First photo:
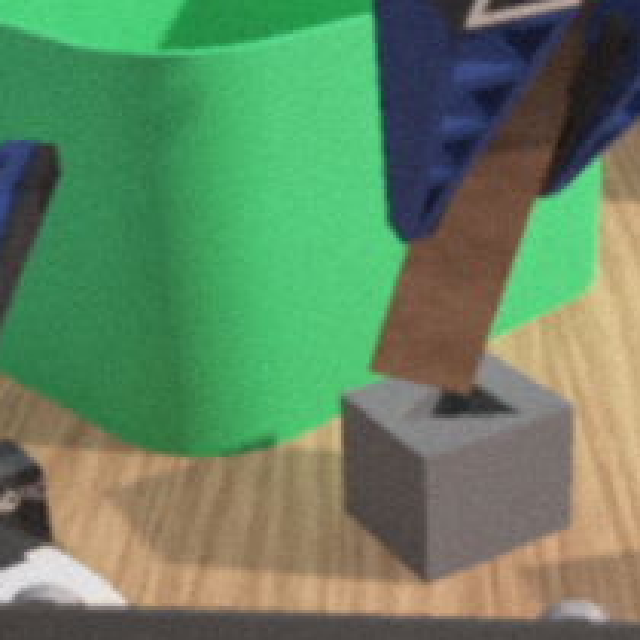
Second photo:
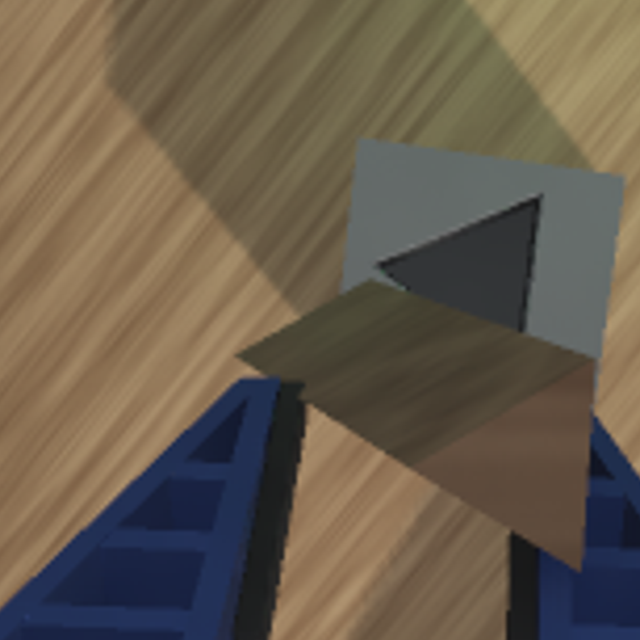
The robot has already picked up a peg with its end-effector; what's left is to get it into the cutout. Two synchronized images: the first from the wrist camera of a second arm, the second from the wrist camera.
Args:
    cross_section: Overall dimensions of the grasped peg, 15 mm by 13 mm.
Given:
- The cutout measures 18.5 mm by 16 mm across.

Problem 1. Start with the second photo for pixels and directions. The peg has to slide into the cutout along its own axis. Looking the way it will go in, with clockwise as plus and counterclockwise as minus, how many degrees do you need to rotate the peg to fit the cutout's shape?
+5°

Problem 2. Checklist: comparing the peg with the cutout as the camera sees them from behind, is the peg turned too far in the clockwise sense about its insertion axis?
No

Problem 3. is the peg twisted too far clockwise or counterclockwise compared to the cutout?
counterclockwise

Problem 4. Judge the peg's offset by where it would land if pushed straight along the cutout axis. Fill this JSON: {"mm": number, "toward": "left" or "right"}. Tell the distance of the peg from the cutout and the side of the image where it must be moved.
{"mm": 14.9, "toward": "right"}

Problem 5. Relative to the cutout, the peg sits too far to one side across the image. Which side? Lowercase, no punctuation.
left

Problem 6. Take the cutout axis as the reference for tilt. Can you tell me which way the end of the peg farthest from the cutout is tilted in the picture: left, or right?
Right

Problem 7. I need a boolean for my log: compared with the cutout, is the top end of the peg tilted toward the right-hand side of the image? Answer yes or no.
yes

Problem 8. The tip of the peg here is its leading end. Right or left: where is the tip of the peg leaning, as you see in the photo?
left

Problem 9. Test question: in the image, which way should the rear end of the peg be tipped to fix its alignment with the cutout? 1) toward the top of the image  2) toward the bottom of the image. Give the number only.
1

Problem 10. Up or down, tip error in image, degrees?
Up 6°

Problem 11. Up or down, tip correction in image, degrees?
Down 6°

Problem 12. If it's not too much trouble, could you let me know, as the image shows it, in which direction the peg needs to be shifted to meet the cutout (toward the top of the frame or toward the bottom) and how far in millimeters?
Toward the top of the frame, 7.5 mm

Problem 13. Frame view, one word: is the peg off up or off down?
down
